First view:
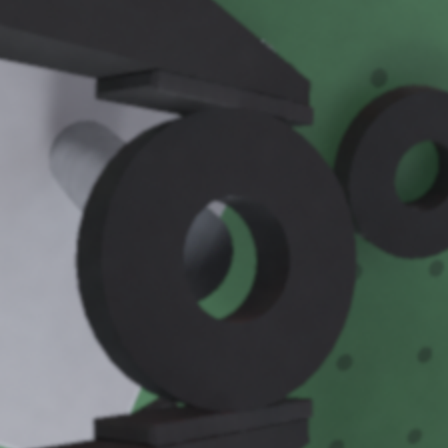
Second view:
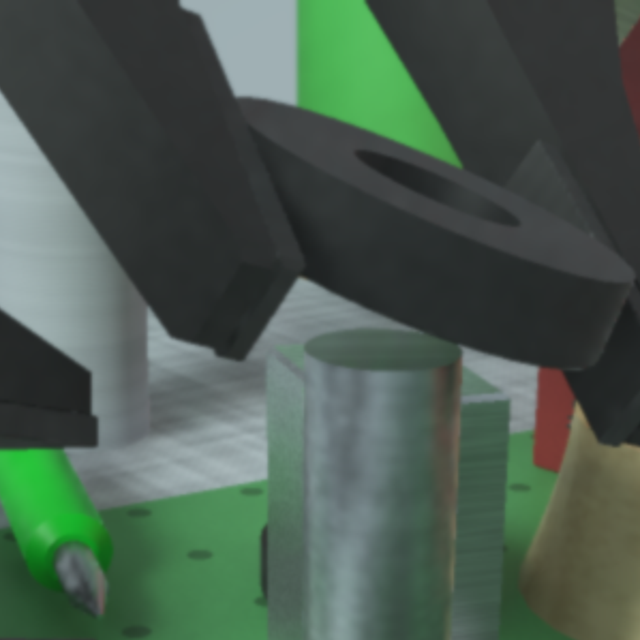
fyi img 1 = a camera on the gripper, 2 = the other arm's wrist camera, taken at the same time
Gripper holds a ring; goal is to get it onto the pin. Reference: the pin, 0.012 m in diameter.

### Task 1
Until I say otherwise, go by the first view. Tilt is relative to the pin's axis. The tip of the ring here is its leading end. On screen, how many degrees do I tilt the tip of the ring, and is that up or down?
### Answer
14.8°, up
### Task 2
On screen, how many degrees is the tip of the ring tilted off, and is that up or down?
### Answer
14.8°, down
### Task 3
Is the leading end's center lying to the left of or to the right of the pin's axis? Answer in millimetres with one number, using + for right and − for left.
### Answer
0.6
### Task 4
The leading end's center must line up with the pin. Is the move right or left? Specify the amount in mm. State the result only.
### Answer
0.6 mm left
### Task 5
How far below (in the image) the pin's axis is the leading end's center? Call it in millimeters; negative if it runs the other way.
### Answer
-1.1
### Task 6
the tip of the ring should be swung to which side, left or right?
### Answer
right
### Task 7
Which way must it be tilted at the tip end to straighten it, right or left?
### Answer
right
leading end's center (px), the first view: (205, 260)
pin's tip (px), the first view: (185, 256)
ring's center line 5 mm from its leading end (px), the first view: (228, 259)
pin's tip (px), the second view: (383, 349)
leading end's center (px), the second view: (402, 275)
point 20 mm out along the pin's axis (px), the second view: (390, 75)
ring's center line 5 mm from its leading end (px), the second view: (427, 213)
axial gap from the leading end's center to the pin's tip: 5.6 mm
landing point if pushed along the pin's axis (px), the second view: (400, 348)
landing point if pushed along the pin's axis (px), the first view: (189, 245)
